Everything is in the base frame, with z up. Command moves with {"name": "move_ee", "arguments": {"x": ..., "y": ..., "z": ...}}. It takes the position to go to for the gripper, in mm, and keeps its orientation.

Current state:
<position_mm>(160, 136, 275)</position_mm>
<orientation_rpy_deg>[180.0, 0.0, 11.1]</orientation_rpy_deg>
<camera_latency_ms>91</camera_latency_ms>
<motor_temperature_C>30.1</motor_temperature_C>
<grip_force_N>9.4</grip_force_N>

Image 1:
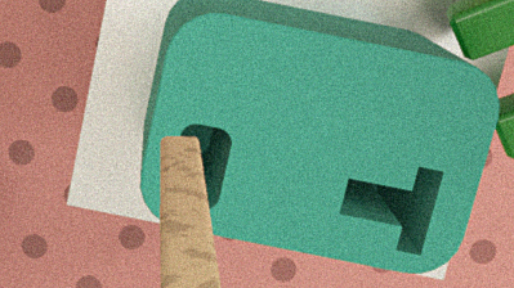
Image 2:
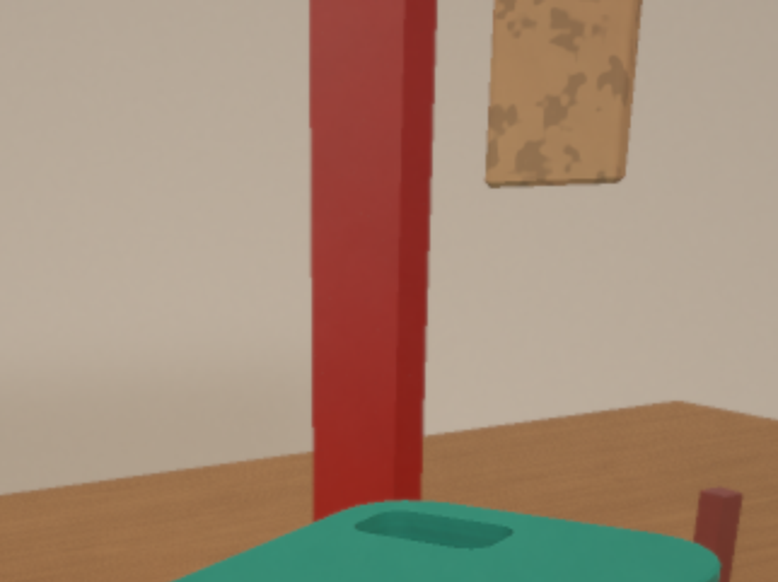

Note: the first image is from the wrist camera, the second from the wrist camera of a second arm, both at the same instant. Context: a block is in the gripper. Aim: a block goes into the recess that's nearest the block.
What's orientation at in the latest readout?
[180.0, 0.0, 11.1]

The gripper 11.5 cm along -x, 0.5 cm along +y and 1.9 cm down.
{"name": "move_ee", "arguments": {"x": 45, "y": 141, "z": 256}}
